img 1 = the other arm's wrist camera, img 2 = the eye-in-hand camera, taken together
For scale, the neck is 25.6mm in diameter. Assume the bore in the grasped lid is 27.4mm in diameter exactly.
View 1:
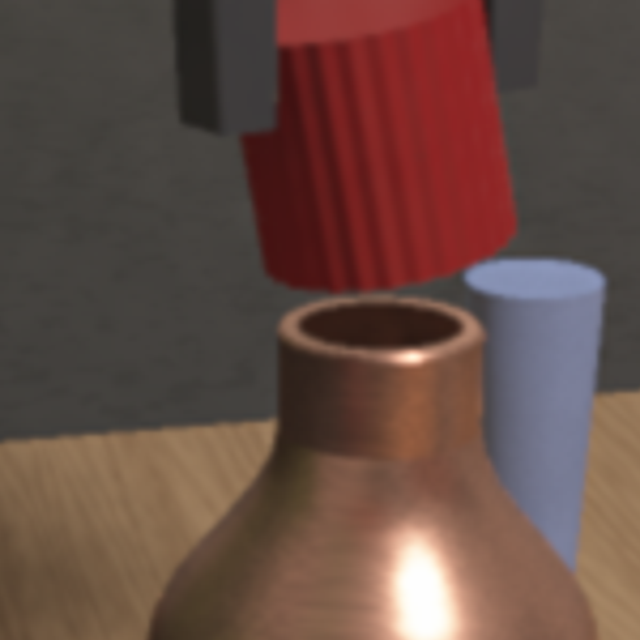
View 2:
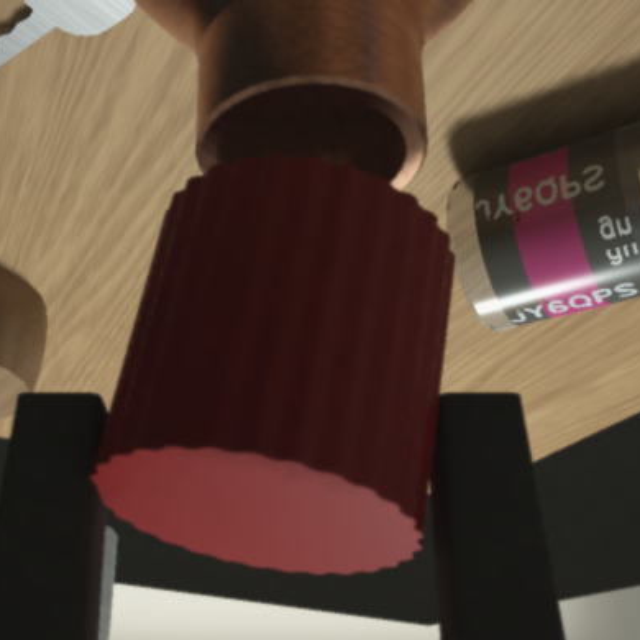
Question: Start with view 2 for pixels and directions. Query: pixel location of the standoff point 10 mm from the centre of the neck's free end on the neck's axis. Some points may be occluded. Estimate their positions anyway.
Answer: (312,236)
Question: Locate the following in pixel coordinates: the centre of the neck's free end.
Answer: (311,157)
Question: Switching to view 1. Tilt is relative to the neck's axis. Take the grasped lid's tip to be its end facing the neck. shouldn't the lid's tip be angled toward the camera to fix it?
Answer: yes
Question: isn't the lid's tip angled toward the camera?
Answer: no
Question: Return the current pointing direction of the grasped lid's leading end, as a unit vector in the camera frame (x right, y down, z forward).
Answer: [0.15, 0.96, 0.24]
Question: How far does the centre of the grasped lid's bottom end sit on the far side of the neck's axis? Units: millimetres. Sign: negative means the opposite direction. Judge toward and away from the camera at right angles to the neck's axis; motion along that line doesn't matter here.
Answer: -2
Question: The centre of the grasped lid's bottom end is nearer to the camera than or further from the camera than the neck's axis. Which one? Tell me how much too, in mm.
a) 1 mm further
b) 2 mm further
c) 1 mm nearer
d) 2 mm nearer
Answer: d
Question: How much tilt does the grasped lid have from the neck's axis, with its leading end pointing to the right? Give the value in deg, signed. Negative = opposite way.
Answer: +10.5
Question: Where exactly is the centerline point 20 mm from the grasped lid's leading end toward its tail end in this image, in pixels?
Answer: (363,90)
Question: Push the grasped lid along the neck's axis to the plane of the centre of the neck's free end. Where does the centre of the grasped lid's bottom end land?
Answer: (388,330)
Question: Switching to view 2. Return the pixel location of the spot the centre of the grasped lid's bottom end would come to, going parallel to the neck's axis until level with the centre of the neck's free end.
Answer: (306,168)
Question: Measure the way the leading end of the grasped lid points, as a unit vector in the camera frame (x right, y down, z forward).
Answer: [0.18, -0.88, 0.44]
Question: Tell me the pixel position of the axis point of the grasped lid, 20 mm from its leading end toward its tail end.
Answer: (274,418)
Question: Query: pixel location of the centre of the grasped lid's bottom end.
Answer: (307,253)
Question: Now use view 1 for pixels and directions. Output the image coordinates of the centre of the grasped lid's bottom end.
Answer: (389,245)
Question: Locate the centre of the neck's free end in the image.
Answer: (380,325)
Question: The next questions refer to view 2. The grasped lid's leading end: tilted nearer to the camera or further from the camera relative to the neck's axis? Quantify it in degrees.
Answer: further, 4.4°
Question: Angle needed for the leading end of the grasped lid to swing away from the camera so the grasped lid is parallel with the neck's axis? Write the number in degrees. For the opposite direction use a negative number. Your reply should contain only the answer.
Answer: -4.4
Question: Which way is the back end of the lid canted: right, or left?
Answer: It's canted left.
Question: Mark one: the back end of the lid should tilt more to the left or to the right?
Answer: right
